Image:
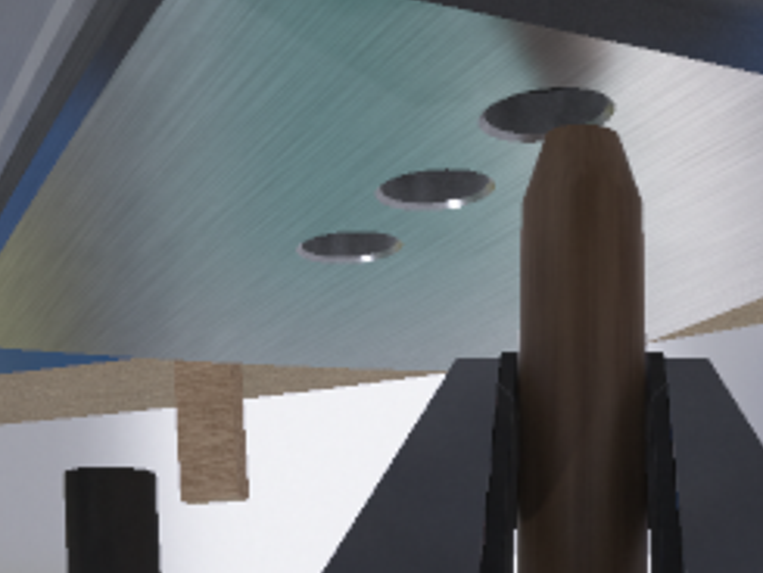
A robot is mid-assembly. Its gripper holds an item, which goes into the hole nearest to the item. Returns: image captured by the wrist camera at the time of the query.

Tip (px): [582, 137]
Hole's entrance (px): [547, 116]
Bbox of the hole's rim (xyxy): [485, 90, 608, 140]
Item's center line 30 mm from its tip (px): [582, 491]
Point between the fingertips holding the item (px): [582, 396]
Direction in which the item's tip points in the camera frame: [0.00, -0.93, 0.38]
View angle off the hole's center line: 67.4 degrees
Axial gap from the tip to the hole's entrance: 3 mm
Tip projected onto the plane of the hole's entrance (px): [578, 106]

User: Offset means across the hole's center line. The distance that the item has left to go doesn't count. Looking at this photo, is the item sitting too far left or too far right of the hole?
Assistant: It's sitting too far right.

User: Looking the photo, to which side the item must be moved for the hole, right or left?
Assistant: Left

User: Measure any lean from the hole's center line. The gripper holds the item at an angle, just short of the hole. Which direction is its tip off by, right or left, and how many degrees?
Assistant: Right, 7.1 degrees

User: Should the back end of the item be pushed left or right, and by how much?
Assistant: Right, 7.1°
